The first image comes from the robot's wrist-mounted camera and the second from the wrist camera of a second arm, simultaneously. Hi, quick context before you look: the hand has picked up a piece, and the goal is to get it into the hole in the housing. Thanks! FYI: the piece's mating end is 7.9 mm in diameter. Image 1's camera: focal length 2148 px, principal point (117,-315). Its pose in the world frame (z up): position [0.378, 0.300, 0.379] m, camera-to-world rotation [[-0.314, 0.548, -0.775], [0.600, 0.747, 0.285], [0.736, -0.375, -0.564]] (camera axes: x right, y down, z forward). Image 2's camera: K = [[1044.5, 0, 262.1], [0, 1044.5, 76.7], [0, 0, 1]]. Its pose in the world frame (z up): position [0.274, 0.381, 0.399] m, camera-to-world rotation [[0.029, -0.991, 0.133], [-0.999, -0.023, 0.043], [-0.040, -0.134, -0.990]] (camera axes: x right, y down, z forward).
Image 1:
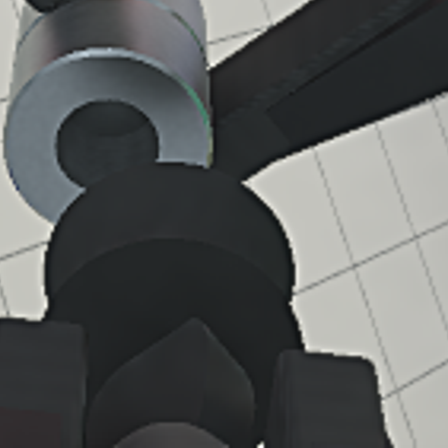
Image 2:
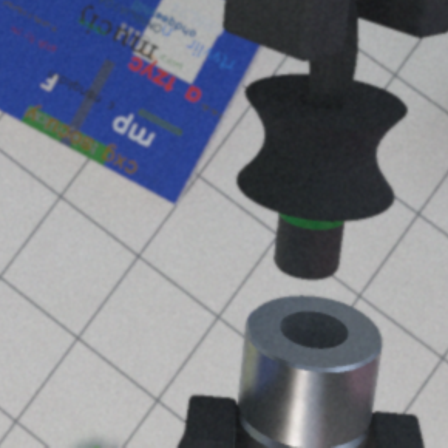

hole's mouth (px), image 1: (107,147)
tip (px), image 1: (168,205)
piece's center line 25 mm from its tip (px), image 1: (170,394)
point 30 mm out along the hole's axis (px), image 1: (97,351)
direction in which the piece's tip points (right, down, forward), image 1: [0.02, -0.27, 0.96]
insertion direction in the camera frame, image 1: [0.02, -0.27, 0.96]
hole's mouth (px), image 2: (314,329)
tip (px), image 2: (306,264)
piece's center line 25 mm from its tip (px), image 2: (330,65)
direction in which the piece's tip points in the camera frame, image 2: [-0.09, 0.95, 0.31]
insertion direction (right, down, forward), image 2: [-0.09, 0.95, 0.31]
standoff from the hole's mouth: 11.4 mm
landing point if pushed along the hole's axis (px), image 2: (296,347)
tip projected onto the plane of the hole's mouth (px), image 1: (167,136)
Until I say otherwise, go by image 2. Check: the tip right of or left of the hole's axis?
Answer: left
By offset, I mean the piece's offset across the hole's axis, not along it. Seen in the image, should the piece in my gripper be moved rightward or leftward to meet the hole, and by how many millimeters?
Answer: Rightward, 2.0 mm
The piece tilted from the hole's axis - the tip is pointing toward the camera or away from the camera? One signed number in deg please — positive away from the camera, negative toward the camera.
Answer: 0
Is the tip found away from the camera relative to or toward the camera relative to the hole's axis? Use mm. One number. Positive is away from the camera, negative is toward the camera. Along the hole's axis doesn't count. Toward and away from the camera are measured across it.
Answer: -4.7
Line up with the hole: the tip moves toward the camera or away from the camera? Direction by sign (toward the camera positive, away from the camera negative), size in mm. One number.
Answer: -4.7
